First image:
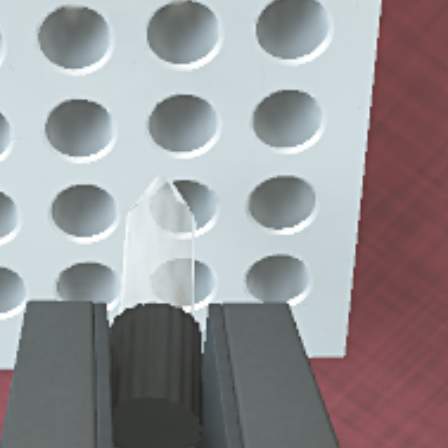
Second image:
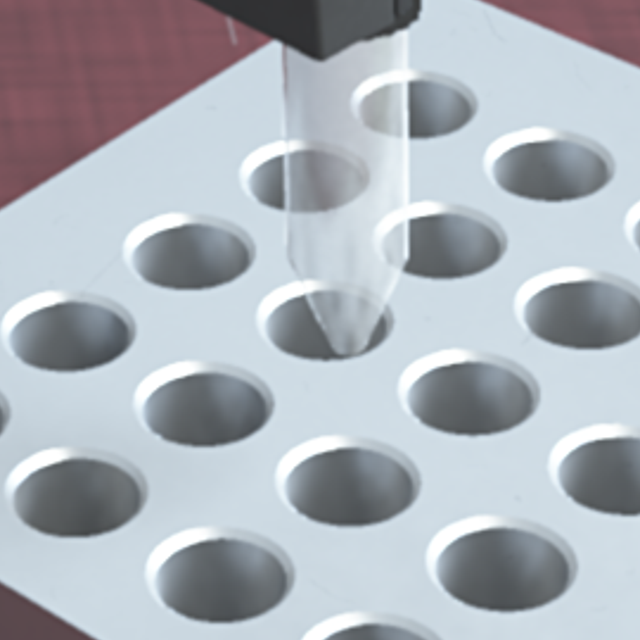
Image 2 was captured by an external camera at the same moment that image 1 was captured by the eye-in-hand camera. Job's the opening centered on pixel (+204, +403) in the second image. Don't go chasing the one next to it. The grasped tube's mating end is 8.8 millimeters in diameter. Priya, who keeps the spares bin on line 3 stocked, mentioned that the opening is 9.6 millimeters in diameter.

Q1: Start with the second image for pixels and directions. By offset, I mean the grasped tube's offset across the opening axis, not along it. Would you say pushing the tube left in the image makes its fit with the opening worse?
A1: No

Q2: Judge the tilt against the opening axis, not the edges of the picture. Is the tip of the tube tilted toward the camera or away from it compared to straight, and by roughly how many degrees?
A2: Toward the camera, 7°

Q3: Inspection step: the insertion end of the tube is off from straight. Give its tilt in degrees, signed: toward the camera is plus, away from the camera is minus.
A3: 7°

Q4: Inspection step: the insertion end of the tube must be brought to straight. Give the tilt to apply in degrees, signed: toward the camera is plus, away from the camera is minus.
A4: -7°

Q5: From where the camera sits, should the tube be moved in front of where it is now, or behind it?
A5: behind

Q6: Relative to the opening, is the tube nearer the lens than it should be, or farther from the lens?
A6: Nearer
